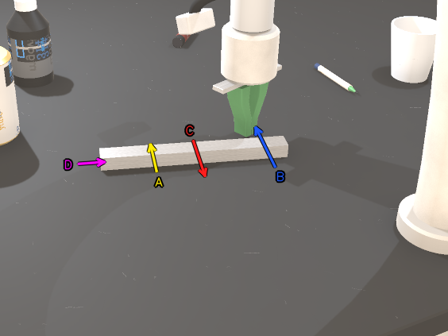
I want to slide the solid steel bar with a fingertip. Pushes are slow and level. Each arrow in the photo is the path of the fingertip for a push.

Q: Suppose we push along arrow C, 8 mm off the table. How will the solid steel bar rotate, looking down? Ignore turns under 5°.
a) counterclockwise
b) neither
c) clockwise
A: c
